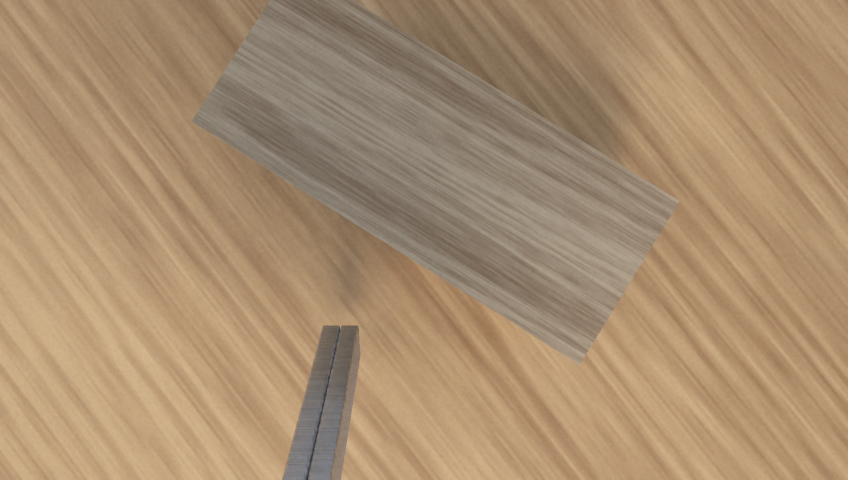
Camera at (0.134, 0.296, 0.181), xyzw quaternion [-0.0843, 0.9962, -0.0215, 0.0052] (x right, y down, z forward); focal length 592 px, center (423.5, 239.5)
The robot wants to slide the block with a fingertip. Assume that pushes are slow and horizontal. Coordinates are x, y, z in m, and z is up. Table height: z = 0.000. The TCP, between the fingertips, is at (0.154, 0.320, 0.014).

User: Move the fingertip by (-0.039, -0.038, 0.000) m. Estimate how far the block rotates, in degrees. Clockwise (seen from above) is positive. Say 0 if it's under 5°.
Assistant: -27

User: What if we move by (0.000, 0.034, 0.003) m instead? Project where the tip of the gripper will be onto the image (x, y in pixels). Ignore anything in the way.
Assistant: (318, 463)

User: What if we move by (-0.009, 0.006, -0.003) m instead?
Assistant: (370, 363)
